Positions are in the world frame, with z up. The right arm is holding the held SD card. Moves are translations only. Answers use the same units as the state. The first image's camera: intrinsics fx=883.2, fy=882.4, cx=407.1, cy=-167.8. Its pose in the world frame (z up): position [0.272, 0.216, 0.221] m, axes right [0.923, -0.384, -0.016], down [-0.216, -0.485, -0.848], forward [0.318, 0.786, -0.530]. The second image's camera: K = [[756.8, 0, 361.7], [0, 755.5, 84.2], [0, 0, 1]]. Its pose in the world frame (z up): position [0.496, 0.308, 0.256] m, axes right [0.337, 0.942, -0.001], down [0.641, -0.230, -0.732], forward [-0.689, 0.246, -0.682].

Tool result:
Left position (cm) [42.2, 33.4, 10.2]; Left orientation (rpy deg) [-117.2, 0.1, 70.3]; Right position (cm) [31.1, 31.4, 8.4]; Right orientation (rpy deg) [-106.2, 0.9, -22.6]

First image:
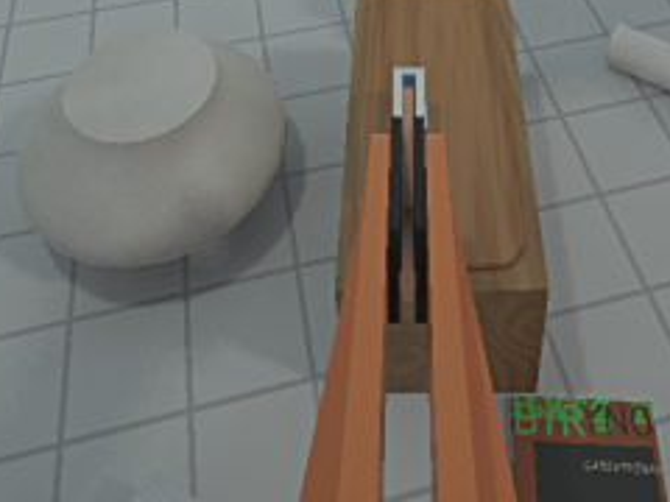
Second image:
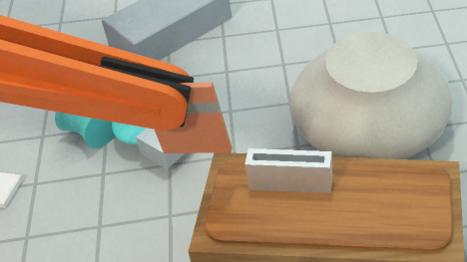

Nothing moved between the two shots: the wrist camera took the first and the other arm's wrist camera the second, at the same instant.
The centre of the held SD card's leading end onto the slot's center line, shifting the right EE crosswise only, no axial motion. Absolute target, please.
[32.3, 34.3, 8.4]
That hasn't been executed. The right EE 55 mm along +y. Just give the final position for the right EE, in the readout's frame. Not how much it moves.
[31.1, 36.9, 8.4]
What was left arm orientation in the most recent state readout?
[-117.2, 0.1, 70.3]
